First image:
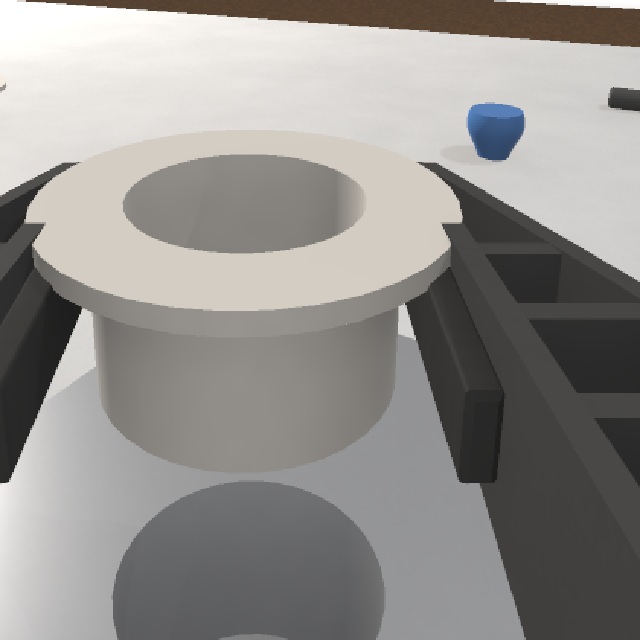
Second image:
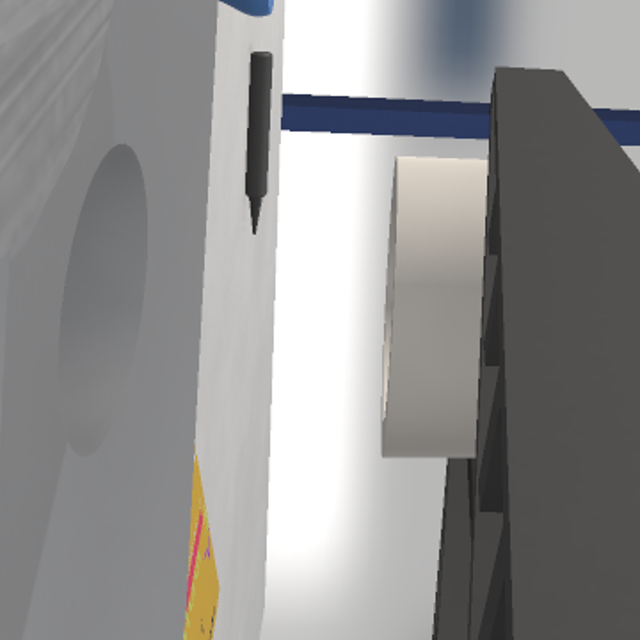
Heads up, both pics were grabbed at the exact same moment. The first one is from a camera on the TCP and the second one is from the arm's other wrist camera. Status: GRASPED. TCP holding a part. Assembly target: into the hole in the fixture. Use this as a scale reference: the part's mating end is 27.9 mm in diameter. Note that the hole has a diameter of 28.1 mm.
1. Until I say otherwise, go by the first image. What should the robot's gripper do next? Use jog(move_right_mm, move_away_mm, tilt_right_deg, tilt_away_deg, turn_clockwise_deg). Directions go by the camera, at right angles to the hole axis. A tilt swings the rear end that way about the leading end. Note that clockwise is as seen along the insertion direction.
jog(0.0, 0.0, 0, 0, 0)
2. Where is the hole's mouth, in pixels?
[249, 581]
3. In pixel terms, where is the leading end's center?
[247, 365]
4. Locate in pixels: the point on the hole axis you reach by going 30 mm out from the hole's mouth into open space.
[246, 328]
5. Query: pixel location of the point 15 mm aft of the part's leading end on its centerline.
[245, 220]
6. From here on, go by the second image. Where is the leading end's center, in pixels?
[388, 300]
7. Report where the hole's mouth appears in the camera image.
[110, 293]
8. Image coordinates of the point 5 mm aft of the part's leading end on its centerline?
[440, 301]
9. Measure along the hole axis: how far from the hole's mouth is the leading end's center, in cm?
2.6 cm
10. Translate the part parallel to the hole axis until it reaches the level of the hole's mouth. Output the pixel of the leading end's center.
[110, 294]
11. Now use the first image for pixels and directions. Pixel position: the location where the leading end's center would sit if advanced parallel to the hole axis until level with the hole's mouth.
[249, 581]
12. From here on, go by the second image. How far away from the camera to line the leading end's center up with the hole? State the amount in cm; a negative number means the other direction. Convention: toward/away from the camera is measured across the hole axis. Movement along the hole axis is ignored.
0.0
